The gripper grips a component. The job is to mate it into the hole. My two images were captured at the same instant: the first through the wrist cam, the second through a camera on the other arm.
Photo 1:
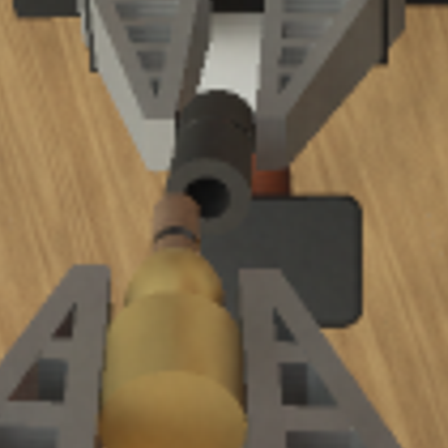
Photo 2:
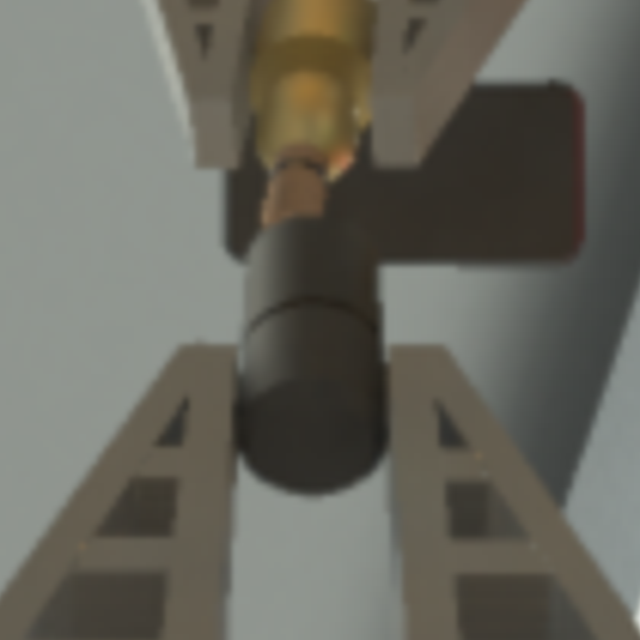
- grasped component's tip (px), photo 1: [175, 212]
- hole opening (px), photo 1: [207, 197]
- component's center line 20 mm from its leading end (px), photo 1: [174, 312]
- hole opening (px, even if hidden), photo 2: [313, 269]
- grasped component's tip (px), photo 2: [290, 234]
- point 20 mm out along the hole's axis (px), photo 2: [314, 152]
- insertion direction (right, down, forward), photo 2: [0.00, 0.55, -0.83]
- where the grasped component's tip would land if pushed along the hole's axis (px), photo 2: [287, 330]
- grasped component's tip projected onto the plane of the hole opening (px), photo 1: [187, 154]
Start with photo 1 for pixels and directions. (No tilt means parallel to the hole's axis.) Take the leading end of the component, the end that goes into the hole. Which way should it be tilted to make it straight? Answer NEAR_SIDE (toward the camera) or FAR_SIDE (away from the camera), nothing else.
FAR_SIDE
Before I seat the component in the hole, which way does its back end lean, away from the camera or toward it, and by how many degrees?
Away from the camera, by 3 degrees.
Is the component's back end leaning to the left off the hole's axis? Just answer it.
no
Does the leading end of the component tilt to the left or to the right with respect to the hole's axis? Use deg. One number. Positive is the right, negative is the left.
-5
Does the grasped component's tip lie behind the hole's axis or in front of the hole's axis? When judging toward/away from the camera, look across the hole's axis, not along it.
in front
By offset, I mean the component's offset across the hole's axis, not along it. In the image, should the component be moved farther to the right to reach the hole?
Yes
